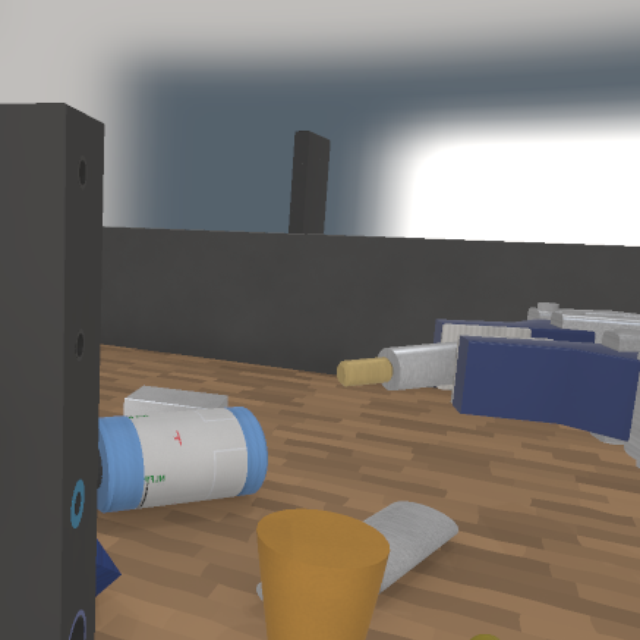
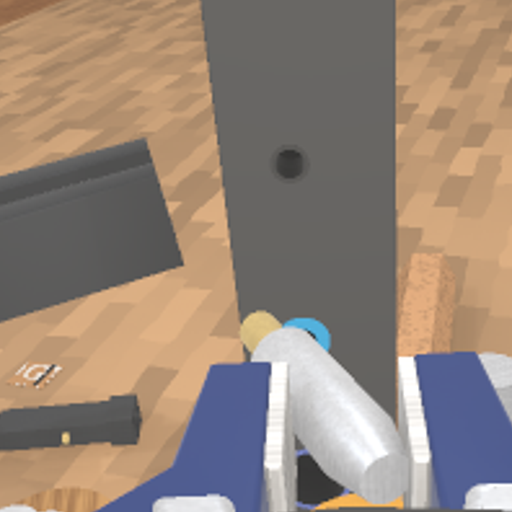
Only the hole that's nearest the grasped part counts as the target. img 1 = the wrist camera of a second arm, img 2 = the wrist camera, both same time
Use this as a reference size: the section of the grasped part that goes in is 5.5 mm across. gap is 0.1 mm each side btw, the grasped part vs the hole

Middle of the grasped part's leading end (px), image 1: [340, 374]
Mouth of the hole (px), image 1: [80, 345]
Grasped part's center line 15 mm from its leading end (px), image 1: [405, 367]
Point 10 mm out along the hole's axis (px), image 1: [121, 347]
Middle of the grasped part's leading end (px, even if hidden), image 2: [256, 328]
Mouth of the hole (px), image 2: [289, 164]
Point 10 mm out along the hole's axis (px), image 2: [288, 183]
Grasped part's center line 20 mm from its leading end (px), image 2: [311, 391]
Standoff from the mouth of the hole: 59 mm
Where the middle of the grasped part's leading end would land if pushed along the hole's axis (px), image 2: [273, 174]
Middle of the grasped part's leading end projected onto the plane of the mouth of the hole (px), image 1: [76, 355]
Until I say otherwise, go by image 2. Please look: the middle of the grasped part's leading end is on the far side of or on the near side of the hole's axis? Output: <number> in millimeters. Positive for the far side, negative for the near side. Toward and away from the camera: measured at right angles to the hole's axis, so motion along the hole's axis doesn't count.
2
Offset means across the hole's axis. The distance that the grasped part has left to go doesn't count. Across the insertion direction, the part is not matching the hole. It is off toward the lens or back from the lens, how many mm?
Back from the lens, 2 mm.
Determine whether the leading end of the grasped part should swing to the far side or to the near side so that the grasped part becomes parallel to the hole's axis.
Near side
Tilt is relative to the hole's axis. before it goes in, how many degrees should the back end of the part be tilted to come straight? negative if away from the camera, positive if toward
-9°
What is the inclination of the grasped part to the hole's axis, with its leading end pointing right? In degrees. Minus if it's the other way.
-22
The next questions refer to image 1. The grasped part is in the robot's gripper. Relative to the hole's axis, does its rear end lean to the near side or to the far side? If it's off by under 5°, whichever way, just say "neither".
Far side
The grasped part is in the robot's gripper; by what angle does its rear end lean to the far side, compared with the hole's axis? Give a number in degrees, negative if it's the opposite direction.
22
